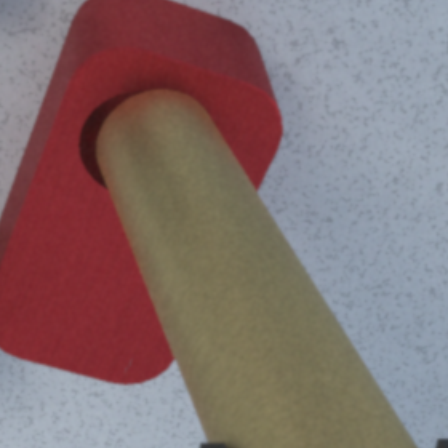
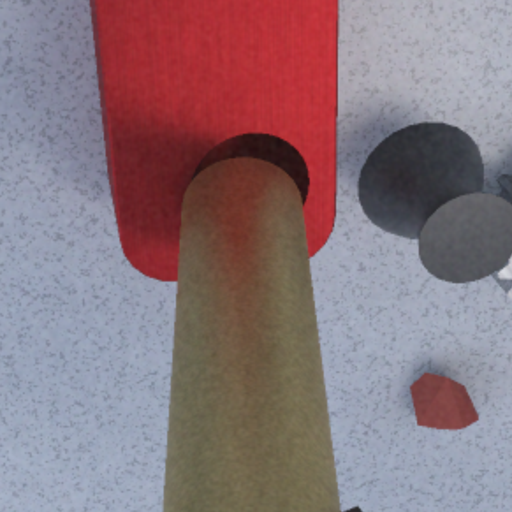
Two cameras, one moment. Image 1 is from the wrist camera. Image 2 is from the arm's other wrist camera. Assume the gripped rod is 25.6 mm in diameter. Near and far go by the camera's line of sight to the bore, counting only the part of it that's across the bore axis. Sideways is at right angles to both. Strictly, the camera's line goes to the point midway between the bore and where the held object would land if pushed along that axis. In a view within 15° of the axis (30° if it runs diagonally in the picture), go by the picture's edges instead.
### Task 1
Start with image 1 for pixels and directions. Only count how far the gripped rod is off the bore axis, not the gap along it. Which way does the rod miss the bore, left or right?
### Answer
right
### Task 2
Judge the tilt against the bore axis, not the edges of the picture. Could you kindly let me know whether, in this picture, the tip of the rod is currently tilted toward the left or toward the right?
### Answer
The tip is tilted toward the left.
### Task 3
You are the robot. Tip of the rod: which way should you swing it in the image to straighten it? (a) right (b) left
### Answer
a
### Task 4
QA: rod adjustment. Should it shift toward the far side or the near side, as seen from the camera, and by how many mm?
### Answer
Far side, 1.8 mm
